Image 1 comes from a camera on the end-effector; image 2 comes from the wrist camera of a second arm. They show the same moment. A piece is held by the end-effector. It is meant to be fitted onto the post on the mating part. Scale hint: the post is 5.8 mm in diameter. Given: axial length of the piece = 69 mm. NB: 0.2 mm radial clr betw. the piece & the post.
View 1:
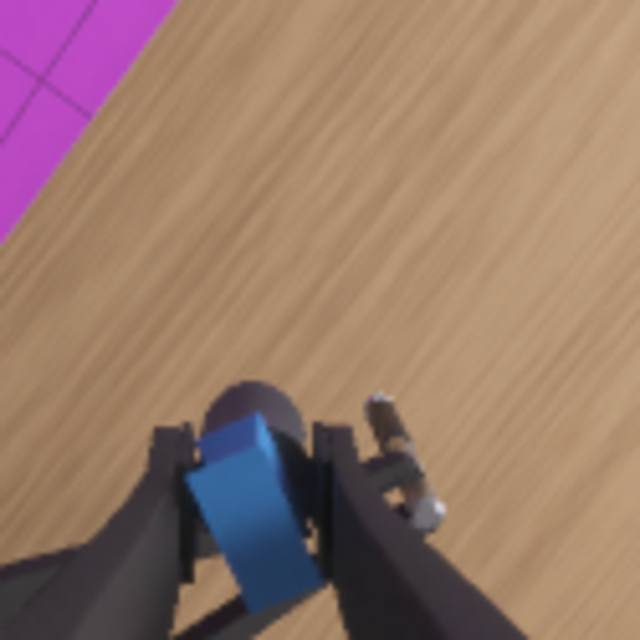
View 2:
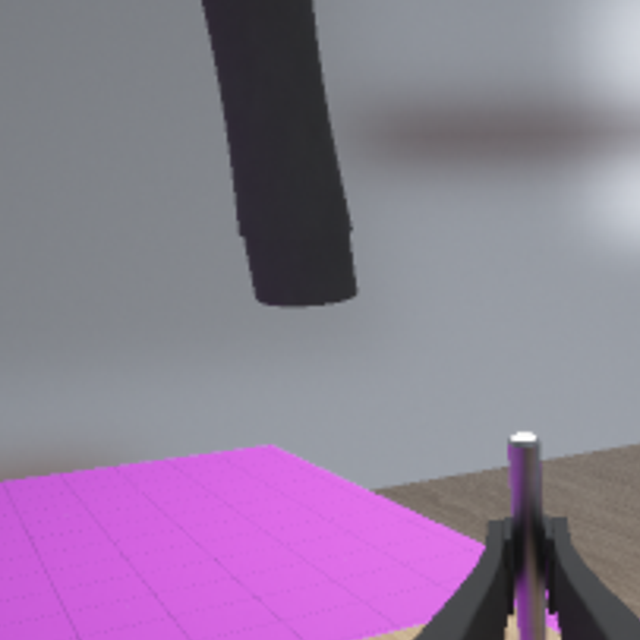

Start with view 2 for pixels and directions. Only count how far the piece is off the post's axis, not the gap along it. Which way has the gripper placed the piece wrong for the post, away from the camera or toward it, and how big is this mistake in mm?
Toward the camera, 15 mm.
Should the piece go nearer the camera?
No
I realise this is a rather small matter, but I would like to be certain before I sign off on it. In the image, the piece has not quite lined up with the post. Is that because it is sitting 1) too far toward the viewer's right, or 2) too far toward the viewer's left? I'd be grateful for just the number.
2
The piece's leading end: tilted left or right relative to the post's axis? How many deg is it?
0°
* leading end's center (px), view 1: (253, 428)
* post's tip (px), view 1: (427, 515)
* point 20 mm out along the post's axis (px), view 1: (440, 543)
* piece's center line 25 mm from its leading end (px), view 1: (253, 457)
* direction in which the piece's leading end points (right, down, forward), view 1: [-0.07, -0.29, 0.95]
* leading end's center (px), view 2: (307, 297)
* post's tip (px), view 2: (523, 437)
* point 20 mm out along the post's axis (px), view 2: (518, 318)
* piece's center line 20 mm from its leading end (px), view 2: (279, 130)
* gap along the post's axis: 28 mm
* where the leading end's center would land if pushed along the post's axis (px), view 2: (338, 484)
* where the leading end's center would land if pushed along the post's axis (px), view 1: (255, 400)
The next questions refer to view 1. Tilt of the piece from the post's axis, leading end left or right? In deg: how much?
1° left
